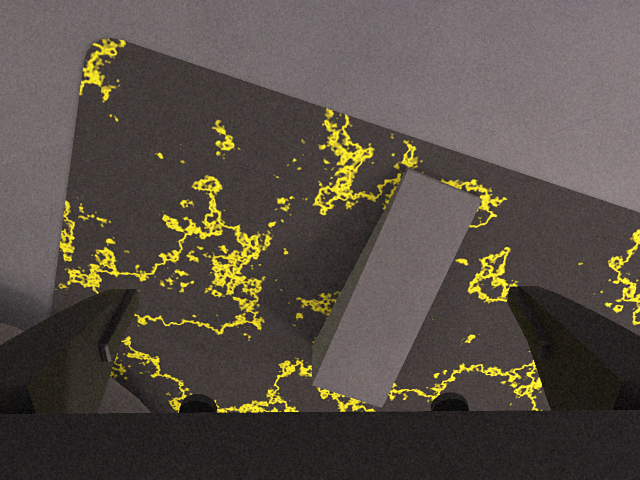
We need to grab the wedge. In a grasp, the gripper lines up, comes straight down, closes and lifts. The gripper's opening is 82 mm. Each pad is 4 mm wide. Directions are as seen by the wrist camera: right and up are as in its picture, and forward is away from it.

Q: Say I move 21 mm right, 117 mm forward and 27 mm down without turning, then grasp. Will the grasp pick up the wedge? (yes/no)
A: no
